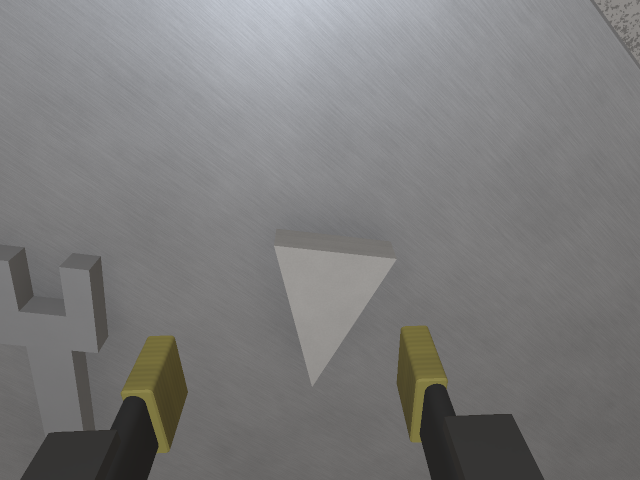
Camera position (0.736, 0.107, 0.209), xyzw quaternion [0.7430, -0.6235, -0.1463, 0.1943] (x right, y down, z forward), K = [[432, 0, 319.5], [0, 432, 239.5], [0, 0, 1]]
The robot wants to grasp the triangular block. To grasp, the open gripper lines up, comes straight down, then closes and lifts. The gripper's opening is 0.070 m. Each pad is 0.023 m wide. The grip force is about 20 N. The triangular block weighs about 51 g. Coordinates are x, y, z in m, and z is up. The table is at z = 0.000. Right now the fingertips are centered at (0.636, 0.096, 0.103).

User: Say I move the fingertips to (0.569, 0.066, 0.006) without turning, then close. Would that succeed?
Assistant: Yes.
